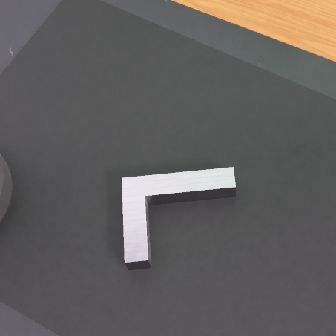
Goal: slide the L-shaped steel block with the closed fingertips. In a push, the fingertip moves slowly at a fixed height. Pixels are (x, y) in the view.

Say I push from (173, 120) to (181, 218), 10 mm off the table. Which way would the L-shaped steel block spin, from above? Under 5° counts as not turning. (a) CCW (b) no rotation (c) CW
c
